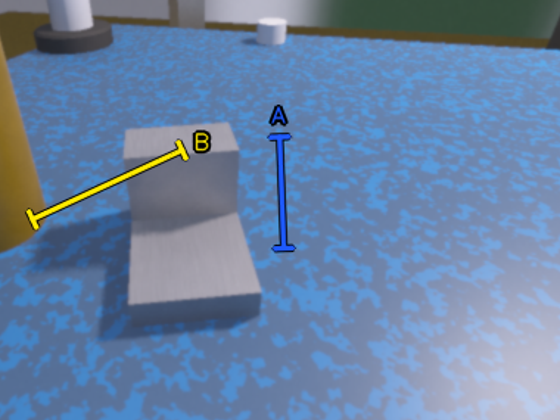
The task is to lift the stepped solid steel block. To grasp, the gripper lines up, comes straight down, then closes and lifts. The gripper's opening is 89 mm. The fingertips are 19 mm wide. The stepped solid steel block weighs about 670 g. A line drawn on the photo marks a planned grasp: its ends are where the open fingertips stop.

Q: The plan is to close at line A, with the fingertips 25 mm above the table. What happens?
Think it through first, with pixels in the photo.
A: Open fingertips: (283, 248) and (279, 136)
Way in: clear.
Between the pads: nothing. They close 9 mm to the side of it.
Answer: The fingers miss it, and close on air.
